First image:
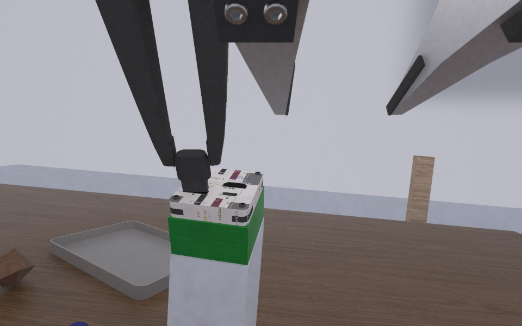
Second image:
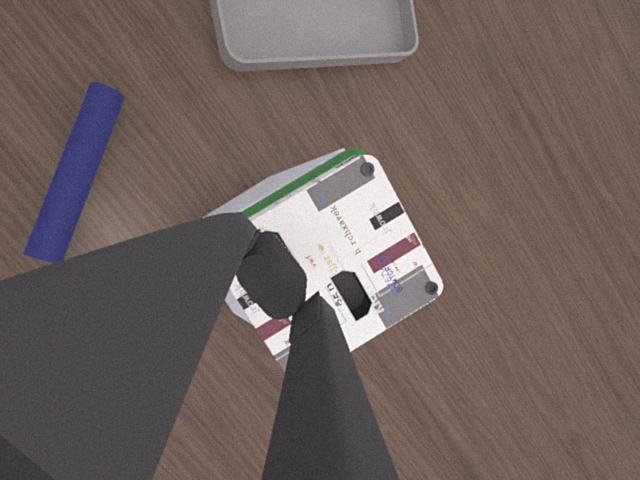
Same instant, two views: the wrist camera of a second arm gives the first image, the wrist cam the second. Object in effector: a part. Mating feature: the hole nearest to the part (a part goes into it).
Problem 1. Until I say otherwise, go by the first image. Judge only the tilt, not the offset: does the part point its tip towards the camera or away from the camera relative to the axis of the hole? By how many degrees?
away, 10°

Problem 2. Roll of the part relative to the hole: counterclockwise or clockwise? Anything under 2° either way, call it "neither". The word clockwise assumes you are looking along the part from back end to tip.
counterclockwise

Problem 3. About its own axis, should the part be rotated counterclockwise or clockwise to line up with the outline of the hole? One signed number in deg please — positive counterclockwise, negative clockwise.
-9

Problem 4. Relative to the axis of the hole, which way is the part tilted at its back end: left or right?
left

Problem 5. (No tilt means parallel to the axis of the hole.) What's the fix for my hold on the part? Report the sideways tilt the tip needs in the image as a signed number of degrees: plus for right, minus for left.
-4°

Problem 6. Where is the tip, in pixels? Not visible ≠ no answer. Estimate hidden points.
(196, 188)

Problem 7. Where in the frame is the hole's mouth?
(196, 190)

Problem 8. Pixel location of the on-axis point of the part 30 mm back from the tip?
(191, 158)

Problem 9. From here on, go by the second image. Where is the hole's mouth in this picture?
(277, 255)

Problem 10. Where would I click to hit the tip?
(277, 255)

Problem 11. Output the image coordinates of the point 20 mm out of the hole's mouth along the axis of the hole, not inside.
(281, 266)

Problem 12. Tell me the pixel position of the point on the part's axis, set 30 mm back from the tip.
(269, 282)

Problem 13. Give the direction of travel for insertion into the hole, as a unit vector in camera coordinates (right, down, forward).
[-0.16, -0.16, 0.97]

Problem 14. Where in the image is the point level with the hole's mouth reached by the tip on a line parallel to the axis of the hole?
(277, 255)

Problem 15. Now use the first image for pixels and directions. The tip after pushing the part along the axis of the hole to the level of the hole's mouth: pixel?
(196, 190)

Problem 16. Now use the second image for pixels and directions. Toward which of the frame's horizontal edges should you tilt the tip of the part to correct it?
Toward the bottom edge

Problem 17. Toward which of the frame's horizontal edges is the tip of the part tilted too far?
Toward the top edge
